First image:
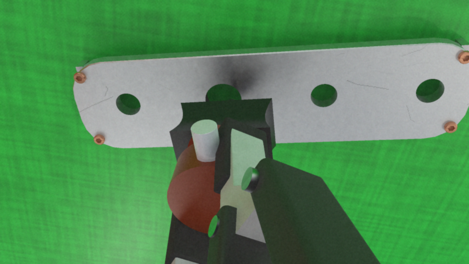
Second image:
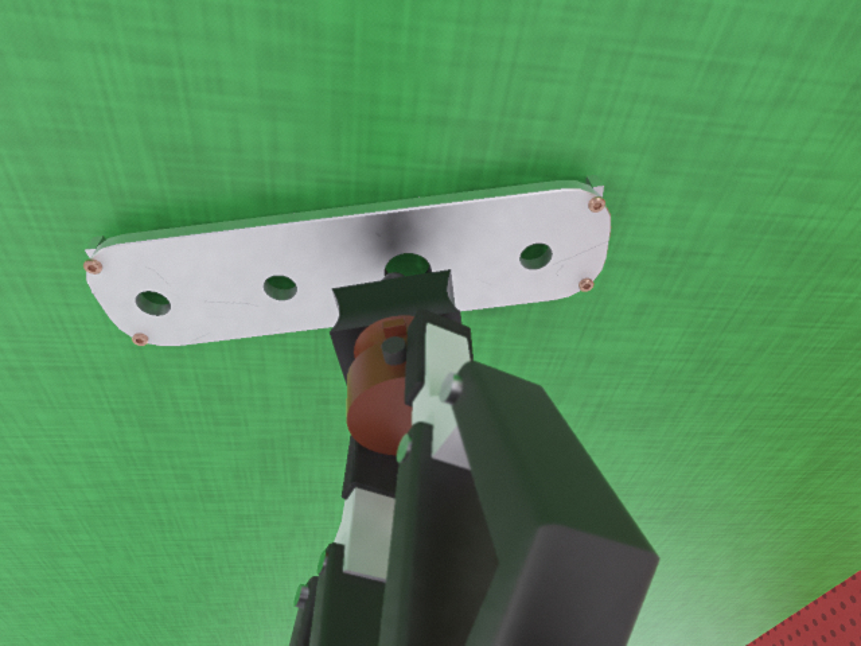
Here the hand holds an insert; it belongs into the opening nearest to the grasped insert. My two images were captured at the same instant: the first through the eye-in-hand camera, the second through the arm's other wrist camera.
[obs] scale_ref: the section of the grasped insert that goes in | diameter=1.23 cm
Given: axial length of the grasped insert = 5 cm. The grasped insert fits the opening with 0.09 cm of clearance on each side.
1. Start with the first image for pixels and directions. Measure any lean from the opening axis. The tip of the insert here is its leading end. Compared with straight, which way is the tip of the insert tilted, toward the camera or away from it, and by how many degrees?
Toward the camera, 2°
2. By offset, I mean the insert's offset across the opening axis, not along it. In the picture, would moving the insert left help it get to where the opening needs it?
Yes
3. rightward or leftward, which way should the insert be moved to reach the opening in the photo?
leftward
